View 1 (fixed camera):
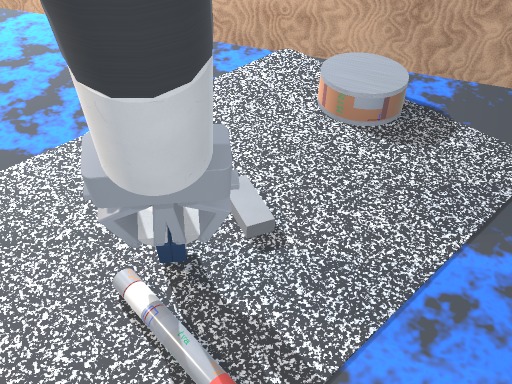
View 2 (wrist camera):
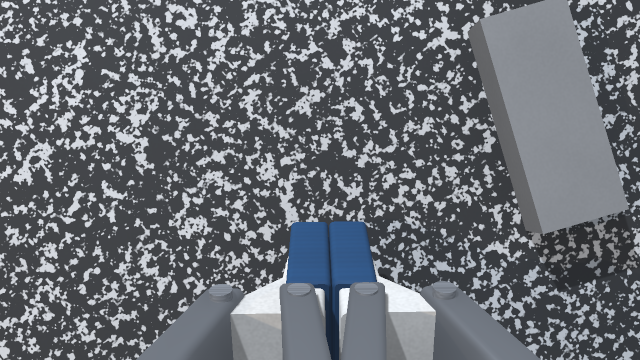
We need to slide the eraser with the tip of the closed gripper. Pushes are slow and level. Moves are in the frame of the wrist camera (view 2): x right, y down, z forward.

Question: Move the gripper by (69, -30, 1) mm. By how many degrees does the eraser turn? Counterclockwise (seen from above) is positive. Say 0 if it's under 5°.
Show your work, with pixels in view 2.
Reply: The push goes from (328, 266) to (592, 149).
In view 2, it goes mostly right.
The center of mass is at (544, 116).
The push's line passes below the center of mass.
Pushing right, below the center of mass, turns it counterclockwise.
Answer: 51
